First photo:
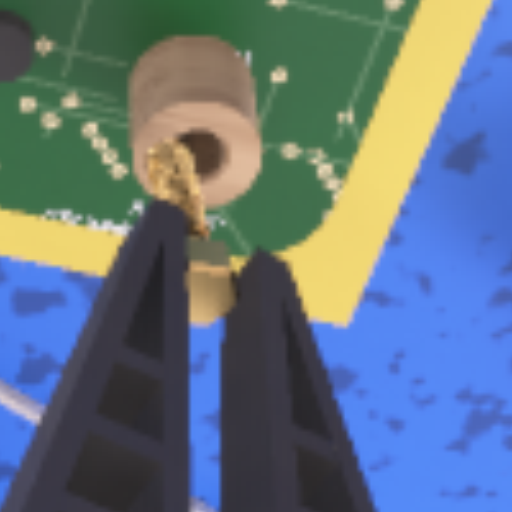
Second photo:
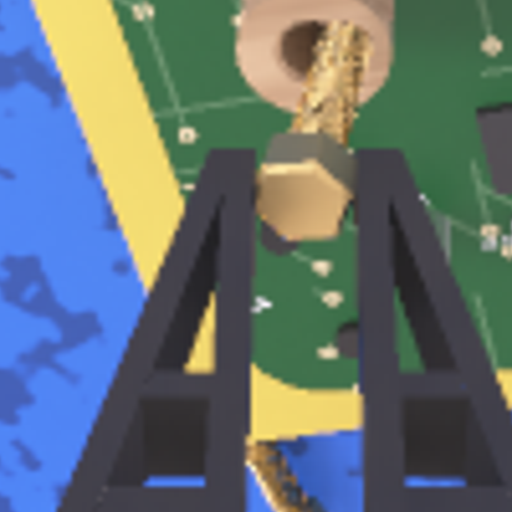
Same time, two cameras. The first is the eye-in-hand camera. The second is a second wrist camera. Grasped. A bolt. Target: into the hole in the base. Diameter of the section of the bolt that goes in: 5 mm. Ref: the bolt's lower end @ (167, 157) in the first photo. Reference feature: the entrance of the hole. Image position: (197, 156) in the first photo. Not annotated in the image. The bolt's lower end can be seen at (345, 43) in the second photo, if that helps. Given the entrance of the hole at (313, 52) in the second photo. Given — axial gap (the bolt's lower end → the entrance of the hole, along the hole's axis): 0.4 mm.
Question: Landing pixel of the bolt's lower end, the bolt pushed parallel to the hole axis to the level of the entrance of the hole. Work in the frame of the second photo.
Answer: (345, 40)

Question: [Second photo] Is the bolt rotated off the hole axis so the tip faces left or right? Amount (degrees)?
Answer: right, 6 degrees

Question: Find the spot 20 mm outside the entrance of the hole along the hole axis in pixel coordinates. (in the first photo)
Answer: (207, 267)

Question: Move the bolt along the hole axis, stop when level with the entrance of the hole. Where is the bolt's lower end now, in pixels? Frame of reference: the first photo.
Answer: (167, 155)

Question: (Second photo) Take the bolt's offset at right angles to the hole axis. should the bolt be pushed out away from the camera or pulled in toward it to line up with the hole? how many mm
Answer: pushed out away from the camera, 1.7 mm

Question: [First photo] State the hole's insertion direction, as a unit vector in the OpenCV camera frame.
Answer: [-0.05, -0.60, 0.80]

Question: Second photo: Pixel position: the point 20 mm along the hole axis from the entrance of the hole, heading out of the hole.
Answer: (299, 191)

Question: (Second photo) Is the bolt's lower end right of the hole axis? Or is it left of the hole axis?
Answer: right

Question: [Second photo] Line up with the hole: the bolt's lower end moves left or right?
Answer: left

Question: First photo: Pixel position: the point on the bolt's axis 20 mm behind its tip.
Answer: (194, 276)

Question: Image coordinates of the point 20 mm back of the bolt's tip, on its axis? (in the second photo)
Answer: (307, 180)

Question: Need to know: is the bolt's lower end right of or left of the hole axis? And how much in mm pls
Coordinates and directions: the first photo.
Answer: left, 3.2 mm

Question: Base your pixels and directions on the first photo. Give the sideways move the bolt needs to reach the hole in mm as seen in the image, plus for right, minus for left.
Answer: +3.2 mm
